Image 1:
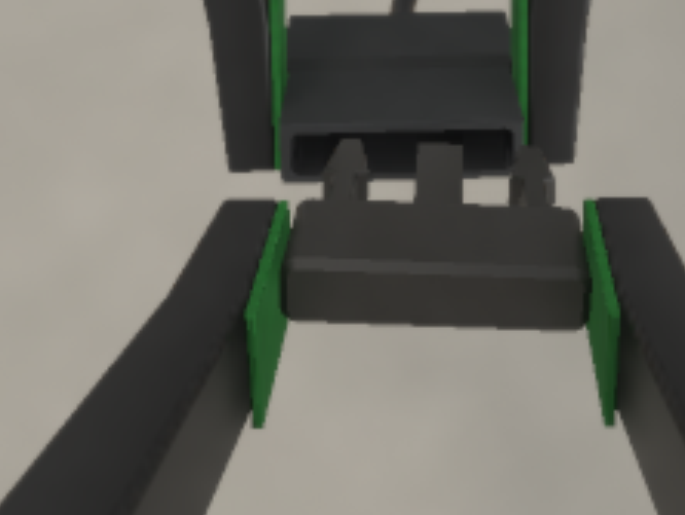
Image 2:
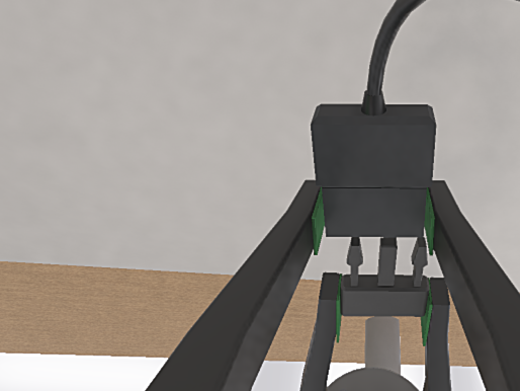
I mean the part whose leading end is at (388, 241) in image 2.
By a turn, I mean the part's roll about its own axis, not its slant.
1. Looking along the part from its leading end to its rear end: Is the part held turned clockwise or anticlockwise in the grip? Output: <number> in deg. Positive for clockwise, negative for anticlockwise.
-3
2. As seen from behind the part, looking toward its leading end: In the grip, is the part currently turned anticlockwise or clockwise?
Clockwise
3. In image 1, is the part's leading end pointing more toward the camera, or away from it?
Away
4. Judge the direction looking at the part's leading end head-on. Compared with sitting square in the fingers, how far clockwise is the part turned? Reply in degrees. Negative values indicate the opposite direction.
-3
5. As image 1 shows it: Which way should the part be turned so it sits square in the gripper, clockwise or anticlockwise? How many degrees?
Anticlockwise, 3 degrees
